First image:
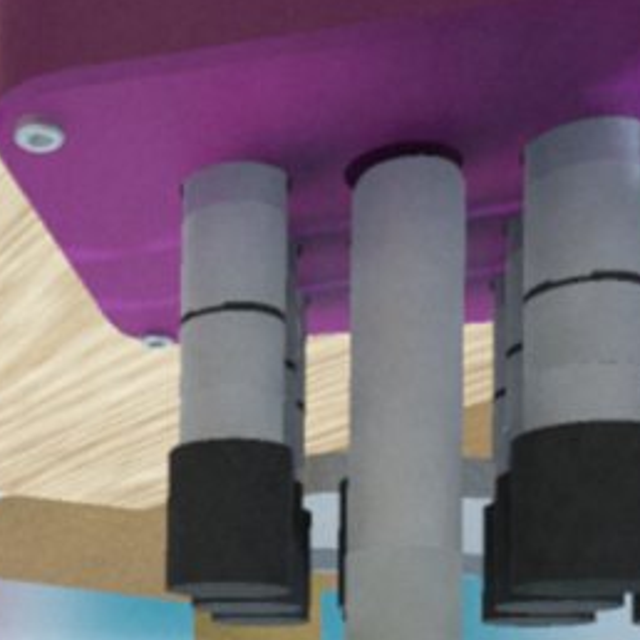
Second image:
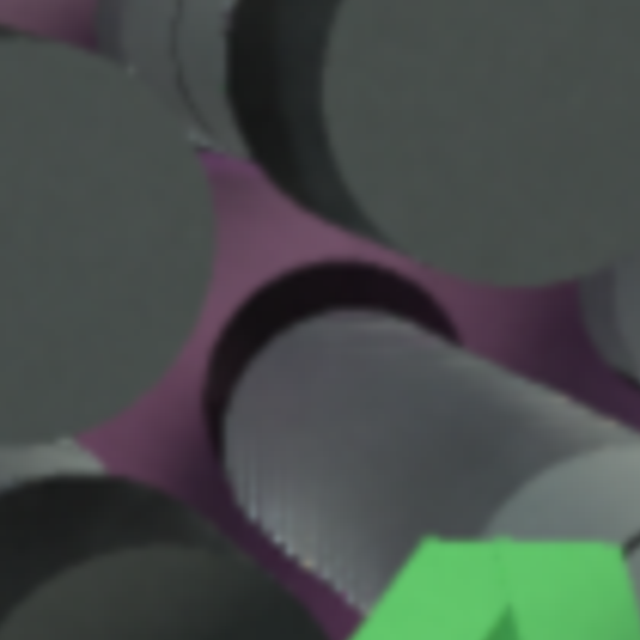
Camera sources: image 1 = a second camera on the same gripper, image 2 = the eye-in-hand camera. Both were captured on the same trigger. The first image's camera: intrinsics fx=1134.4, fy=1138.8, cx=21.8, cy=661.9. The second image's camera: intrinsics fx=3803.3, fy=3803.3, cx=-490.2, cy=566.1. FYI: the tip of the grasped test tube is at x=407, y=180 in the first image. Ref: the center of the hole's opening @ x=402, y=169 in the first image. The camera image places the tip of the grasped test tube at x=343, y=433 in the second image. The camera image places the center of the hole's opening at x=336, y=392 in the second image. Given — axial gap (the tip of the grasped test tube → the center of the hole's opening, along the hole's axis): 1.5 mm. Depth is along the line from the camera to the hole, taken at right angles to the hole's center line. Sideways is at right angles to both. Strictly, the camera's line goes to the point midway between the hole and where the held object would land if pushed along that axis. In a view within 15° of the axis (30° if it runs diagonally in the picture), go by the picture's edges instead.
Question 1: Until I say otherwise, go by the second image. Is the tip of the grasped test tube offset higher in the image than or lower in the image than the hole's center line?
Lower
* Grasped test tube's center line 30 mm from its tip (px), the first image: x=403, y=539
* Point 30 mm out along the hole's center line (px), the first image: x=398, y=523
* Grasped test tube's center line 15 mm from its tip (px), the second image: x=459, y=506
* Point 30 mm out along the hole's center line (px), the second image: x=596, y=547
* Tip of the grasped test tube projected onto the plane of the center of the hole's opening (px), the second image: x=332, y=426
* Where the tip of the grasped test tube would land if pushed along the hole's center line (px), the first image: x=408, y=162
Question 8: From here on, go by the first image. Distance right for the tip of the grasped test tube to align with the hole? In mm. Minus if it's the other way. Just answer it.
-0.4
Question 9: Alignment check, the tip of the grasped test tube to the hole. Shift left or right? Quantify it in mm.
Left, 0.4 mm
